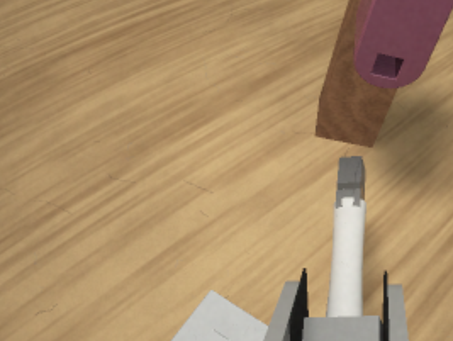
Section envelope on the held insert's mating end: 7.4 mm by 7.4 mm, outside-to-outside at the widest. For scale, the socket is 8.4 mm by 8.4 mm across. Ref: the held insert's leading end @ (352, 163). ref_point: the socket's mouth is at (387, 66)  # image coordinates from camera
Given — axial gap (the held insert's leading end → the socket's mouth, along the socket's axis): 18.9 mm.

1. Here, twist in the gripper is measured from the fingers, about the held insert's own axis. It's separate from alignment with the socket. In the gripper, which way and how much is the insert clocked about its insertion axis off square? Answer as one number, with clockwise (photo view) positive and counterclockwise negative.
-9°

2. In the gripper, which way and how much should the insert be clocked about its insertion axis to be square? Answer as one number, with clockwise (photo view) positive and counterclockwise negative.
9°

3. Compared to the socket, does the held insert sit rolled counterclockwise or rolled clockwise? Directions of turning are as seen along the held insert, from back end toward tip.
Counterclockwise

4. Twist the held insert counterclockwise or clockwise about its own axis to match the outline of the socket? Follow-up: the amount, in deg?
25° clockwise

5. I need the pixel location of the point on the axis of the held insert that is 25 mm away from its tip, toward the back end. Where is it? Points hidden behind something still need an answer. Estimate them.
(348, 228)

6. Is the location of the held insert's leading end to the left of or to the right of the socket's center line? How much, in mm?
10.6 mm left

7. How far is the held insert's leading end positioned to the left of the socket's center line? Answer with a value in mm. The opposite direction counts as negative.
10.6

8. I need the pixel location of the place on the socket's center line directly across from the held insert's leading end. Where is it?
(388, 107)

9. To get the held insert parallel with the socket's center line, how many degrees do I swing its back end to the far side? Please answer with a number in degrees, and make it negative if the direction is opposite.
-1

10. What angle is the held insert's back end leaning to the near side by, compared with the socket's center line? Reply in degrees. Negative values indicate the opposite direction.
-1

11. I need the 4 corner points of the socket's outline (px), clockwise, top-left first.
(378, 53), (404, 59), (395, 79), (370, 73)

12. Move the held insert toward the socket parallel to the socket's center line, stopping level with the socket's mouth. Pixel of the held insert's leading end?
(354, 122)

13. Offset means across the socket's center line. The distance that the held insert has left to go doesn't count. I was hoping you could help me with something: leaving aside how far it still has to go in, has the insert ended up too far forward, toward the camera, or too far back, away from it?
back

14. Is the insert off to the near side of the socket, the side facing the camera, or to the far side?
far

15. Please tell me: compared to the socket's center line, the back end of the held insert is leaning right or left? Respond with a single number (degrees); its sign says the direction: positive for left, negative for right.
1

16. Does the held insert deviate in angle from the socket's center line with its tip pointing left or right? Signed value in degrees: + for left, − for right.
-1

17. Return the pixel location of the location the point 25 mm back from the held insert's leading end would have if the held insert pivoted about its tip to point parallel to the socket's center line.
(350, 227)
